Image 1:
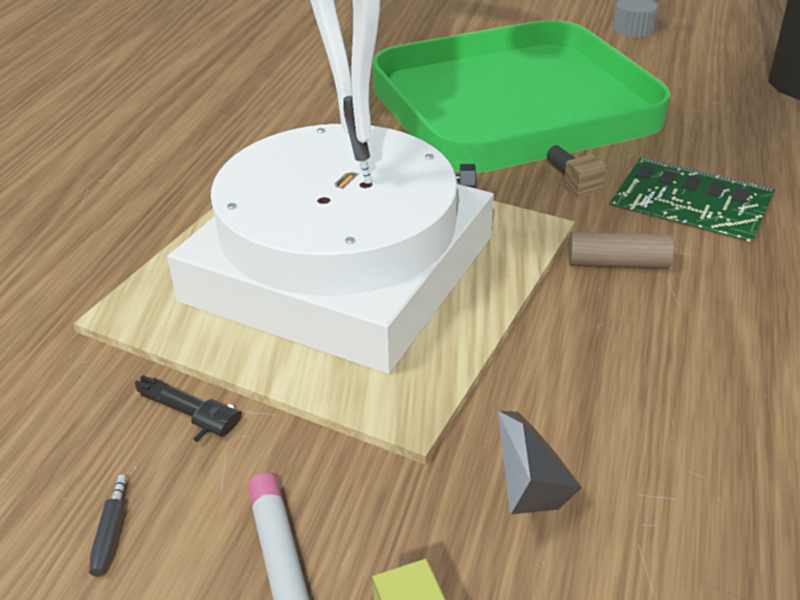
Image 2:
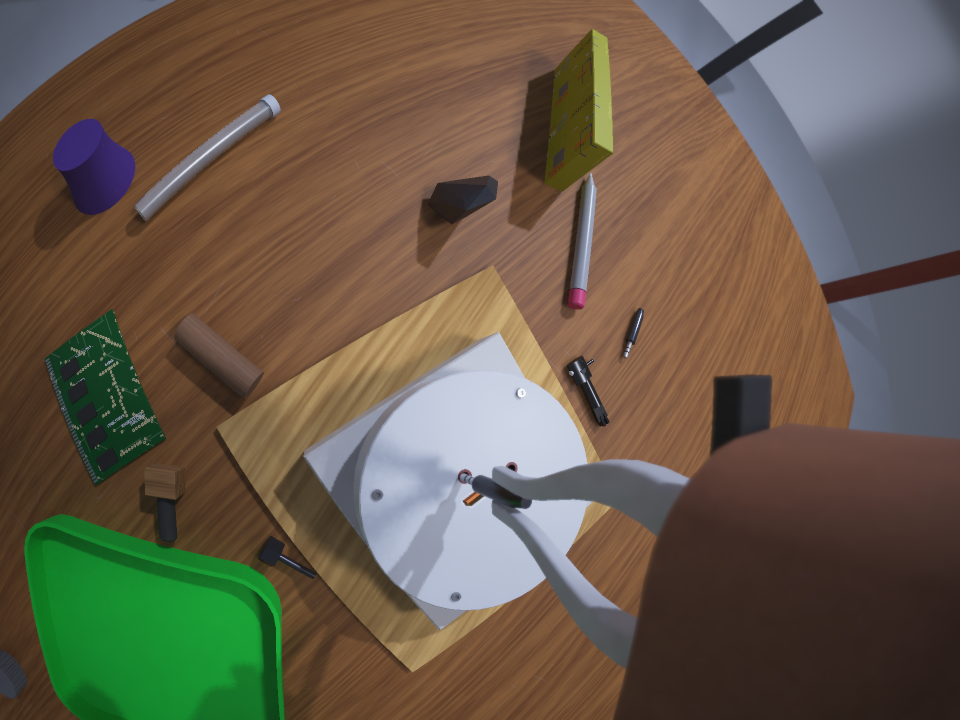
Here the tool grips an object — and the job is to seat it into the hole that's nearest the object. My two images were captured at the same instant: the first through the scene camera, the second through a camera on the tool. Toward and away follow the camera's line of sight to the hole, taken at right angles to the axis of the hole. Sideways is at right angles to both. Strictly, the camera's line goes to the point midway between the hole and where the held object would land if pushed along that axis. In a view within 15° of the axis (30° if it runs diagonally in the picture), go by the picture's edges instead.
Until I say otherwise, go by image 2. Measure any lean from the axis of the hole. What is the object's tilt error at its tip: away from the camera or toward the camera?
The tip is off by 9° toward the camera.
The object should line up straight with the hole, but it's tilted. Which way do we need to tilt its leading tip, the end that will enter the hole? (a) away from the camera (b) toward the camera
a
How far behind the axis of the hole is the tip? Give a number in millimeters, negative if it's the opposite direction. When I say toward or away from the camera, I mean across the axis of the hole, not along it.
-1
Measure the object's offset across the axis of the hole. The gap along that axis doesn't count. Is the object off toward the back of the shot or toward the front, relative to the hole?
Toward the front
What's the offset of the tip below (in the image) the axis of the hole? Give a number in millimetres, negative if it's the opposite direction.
1
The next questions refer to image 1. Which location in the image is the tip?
[368, 182]
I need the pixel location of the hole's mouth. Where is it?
[365, 185]
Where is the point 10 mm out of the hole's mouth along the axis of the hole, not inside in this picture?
[364, 166]
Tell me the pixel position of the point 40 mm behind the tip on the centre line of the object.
[350, 107]
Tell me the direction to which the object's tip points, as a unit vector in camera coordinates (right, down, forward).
[0.18, 0.75, 0.64]
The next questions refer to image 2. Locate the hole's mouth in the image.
[464, 476]
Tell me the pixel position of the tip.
[462, 477]
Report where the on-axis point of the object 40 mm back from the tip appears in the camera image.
[518, 499]
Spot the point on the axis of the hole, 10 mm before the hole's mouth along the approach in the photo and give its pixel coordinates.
[473, 480]
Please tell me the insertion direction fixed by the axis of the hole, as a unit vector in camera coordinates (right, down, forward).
[-0.40, 0.11, 0.91]
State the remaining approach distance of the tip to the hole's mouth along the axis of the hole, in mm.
1 mm
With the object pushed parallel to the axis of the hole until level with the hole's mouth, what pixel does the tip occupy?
[461, 476]
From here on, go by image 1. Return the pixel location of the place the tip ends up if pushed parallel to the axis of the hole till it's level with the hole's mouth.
[368, 184]
